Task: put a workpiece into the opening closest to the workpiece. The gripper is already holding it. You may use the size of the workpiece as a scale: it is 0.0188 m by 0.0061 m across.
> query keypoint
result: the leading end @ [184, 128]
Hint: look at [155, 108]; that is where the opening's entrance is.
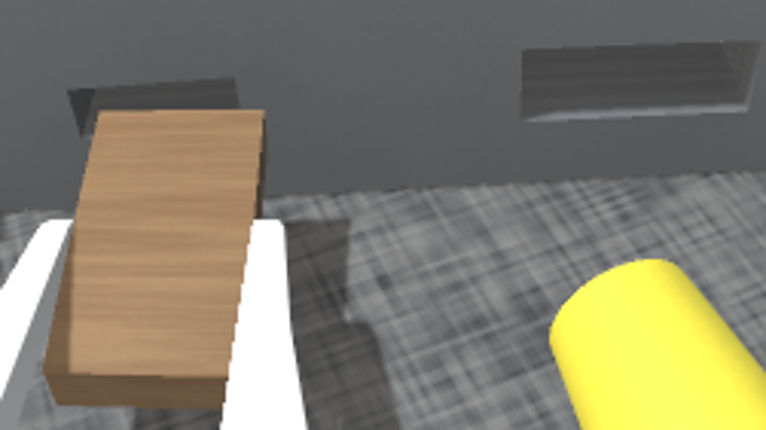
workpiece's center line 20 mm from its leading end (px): [162, 265]
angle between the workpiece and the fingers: 16 deg
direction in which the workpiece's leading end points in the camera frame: [0.00, -0.75, 0.66]
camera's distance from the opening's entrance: 13.5 cm
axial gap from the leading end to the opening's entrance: 6.3 mm
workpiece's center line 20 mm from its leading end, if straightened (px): [162, 257]
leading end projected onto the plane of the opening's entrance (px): [190, 93]
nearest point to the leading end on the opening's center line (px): [147, 143]
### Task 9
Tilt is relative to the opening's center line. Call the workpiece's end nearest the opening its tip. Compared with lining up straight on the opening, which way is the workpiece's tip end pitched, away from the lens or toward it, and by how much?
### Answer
Toward the lens, 4°
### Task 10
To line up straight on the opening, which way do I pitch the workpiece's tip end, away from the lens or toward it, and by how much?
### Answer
Away from the lens, 4°
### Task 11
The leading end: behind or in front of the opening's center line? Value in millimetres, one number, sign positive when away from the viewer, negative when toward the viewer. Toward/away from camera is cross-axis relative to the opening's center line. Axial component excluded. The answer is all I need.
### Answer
-3.3
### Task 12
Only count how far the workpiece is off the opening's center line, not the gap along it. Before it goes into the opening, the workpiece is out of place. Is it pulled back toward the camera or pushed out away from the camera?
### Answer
Pulled back
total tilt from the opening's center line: 4 deg
